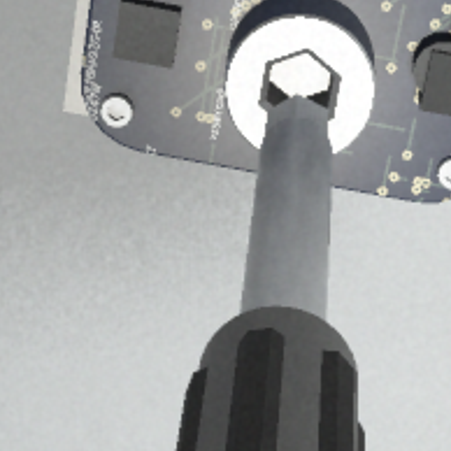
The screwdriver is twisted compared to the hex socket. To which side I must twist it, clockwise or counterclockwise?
Clockwise
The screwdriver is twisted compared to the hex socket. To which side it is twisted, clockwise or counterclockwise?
Counterclockwise
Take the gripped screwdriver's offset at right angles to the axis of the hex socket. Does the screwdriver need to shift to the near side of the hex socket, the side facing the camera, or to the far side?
near
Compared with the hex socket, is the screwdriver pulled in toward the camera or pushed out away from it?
Pushed out
